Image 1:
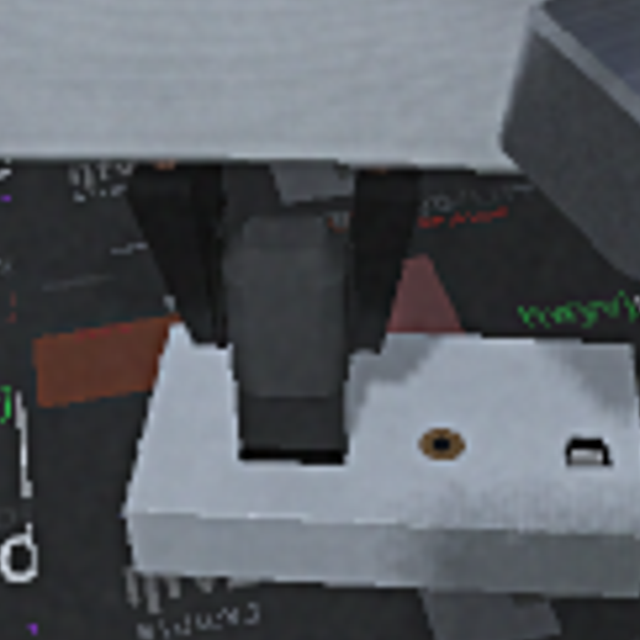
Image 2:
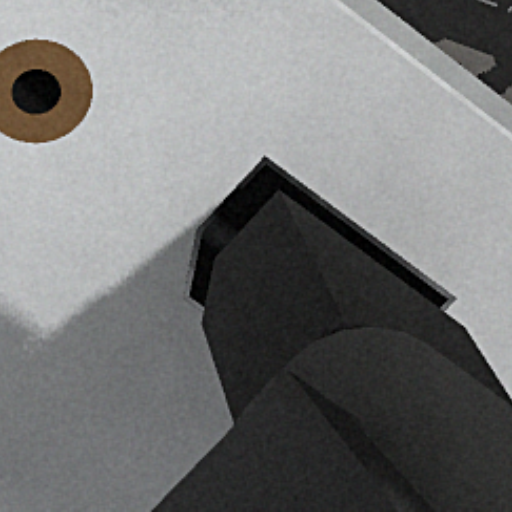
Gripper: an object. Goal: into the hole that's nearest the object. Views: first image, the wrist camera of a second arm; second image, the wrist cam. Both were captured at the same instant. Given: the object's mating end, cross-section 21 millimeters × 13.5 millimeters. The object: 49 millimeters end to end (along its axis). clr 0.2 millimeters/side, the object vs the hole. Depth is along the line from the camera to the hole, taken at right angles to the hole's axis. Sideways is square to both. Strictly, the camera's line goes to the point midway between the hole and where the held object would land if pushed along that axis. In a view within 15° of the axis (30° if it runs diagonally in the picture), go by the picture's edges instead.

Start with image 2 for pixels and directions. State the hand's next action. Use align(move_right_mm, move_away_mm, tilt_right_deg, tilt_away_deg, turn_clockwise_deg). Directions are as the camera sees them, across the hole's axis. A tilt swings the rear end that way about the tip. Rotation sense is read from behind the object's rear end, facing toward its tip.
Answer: align(-0.1, 0.1, 0, 0, 0)
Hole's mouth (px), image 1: [295, 437]
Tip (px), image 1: [294, 426]
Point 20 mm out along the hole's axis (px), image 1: [291, 365]
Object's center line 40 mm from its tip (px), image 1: [286, 271]
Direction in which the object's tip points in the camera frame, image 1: [0.03, 0.68, 0.73]
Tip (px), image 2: [318, 313]
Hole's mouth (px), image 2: [305, 287]
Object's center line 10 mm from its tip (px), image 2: [359, 399]
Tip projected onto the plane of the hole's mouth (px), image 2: [305, 286]
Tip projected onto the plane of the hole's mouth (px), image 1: [295, 438]
